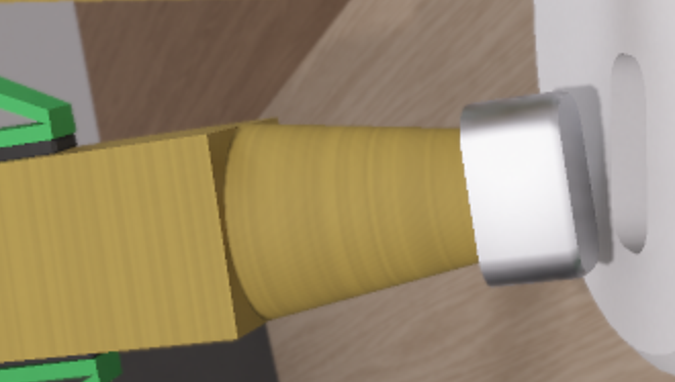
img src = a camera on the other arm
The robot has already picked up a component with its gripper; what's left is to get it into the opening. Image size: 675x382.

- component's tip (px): (579, 181)
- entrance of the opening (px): (628, 152)
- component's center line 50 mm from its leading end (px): (143, 235)
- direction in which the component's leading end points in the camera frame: [0.96, -0.15, -0.24]
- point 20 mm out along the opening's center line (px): (429, 164)
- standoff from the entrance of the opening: 4.3 mm
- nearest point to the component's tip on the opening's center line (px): (586, 155)
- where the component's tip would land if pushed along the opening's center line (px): (619, 179)
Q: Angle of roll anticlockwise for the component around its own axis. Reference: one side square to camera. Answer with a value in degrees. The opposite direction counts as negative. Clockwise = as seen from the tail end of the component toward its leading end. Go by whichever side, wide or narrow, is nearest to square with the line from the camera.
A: -7.6
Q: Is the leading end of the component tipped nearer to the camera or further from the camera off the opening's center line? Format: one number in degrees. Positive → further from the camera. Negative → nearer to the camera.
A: -30.4
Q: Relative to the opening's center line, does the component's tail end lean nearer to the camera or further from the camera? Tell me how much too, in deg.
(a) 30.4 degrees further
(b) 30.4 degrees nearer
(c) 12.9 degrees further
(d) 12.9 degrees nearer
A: a
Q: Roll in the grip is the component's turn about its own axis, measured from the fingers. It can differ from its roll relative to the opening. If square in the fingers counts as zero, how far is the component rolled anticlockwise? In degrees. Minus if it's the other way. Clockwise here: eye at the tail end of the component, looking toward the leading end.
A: 3.5
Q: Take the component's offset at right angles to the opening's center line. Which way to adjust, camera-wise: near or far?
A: Near.
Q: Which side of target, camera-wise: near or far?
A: Far.
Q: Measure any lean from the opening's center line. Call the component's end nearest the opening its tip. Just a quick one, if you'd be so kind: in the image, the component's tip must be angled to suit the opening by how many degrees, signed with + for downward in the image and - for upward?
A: +3.4°
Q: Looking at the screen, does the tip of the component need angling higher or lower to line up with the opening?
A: Lower
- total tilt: 30.6 degrees
